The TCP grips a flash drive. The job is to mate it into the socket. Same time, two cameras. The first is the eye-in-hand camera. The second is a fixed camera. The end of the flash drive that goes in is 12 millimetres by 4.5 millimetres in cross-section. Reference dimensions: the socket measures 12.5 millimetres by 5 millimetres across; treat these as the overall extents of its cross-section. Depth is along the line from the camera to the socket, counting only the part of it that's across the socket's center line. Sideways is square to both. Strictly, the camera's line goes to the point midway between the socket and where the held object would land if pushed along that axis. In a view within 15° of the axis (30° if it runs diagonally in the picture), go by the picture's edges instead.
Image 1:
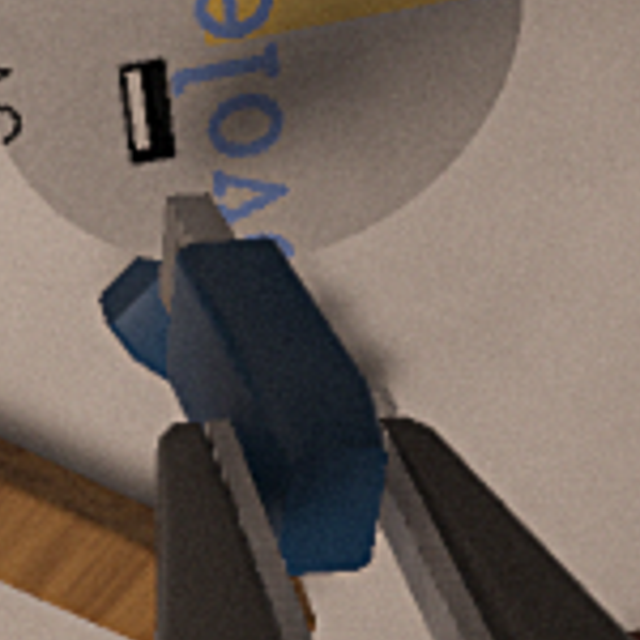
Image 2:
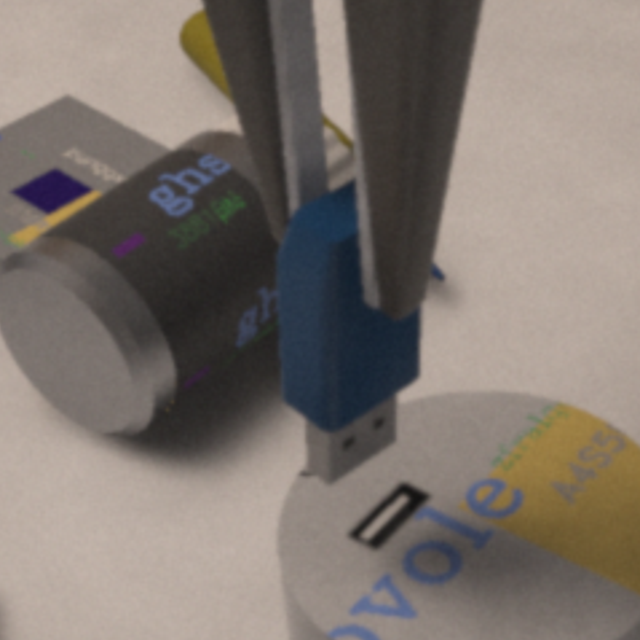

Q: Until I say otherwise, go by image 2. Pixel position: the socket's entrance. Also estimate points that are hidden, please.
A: (389, 515)
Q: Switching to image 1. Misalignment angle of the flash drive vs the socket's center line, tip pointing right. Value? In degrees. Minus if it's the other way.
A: -4.1
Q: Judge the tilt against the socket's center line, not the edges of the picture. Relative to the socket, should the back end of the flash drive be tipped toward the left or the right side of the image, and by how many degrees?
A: Toward the left side, 4.1 degrees
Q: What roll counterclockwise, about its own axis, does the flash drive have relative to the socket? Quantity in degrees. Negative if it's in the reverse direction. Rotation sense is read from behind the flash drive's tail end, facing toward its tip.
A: -9.6
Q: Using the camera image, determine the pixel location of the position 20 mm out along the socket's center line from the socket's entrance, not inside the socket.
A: (187, 207)
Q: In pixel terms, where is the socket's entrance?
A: (147, 112)
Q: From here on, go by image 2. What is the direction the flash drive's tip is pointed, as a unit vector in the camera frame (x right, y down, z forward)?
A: [-0.09, 0.75, 0.66]
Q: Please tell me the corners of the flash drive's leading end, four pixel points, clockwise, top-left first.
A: (305, 469), (373, 424), (397, 442), (329, 487)
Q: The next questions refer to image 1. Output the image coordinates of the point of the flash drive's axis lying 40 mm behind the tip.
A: (328, 507)
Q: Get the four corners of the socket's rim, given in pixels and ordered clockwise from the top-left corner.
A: (117, 66), (164, 57), (176, 156), (131, 165)
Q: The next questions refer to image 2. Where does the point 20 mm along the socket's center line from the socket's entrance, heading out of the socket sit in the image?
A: (382, 407)
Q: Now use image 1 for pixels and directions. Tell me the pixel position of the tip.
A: (183, 244)
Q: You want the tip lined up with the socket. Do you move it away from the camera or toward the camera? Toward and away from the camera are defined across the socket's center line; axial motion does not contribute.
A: Toward
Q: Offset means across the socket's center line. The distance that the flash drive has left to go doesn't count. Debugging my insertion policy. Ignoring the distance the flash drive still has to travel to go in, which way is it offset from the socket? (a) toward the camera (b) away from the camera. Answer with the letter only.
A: b
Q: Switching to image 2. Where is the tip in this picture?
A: (351, 455)
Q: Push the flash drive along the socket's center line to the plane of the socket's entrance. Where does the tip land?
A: (359, 543)
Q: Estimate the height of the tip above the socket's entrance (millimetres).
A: 16 mm
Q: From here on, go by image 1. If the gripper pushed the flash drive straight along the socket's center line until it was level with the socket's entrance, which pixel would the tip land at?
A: (151, 164)
